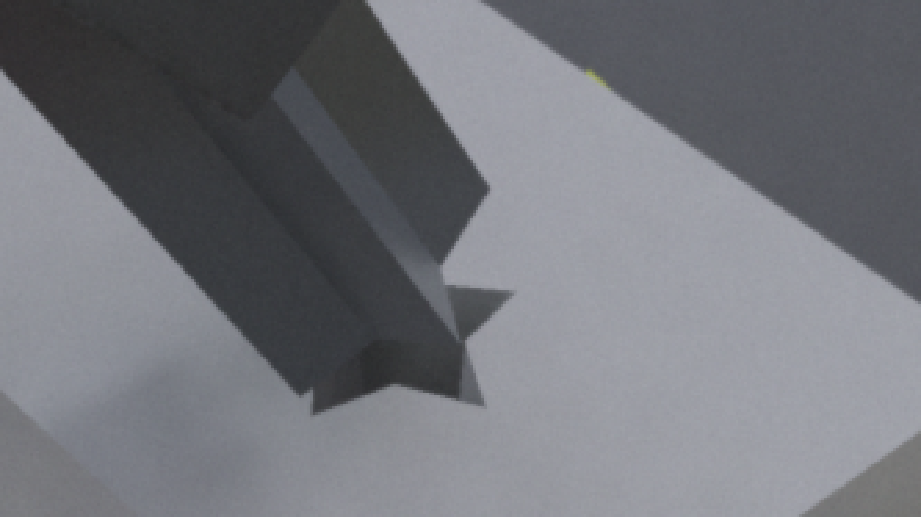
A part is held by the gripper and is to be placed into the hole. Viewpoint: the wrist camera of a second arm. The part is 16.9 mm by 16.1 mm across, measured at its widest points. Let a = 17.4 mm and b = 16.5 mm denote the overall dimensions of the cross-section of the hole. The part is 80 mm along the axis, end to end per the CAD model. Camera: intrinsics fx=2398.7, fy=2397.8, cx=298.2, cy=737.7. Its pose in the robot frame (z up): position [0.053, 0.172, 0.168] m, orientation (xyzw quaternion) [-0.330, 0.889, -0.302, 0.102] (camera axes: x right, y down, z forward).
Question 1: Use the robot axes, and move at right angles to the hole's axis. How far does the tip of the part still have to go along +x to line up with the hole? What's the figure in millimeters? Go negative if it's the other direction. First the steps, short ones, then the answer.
Move right ≈ 1.3 mm, along [-0.80, -0.60, 0.00]
Move farther from the camera ≈ 1.4 mm, along [0.60, -0.80, 0.00]
x: 1.3 × -0.8 + 1.4 × 0.6 = -0.2 mm
So: -0.2

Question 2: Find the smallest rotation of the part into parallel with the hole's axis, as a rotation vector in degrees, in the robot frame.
[28, -10, 0]

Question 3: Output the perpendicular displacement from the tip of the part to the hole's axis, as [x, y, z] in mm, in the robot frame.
[-0.2, -1.9, 0.0]

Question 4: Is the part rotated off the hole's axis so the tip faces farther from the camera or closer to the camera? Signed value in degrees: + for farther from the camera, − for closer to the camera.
17

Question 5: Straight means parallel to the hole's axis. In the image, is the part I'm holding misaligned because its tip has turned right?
Yes

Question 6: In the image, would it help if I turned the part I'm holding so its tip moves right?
No

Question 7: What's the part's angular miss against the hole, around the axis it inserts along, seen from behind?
2 degrees clockwise

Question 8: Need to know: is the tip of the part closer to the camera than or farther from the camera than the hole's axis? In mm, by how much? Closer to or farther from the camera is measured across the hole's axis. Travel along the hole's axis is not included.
1.4 mm closer

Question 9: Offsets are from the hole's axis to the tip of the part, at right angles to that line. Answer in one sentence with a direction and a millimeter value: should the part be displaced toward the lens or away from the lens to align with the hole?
It should be displaced 1.4 mm away from the lens.
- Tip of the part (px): [368, 274]
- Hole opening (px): [386, 328]
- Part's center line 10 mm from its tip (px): [299, 186]
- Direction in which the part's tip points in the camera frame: [0.42, 0.34, 0.84]
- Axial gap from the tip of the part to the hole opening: 5.7 mm
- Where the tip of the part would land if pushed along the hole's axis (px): [365, 342]
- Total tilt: 30°
